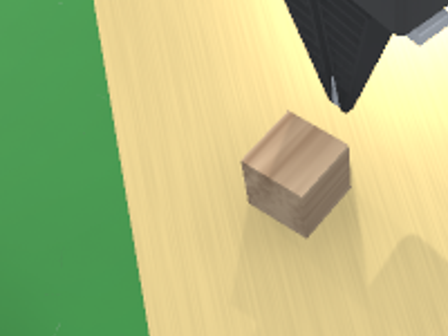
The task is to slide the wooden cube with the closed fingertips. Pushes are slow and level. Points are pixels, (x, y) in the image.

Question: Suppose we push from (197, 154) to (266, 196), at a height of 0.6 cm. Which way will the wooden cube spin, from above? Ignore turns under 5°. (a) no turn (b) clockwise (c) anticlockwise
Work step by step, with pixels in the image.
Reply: In the image, it goes mostly right.
The center of mass is at (297, 174). Projected to the push's height, it's at (299, 187).
The push's line passes below the center of mass.
Pushing right, below the center of mass, turns it counterclockwise.
Answer: c
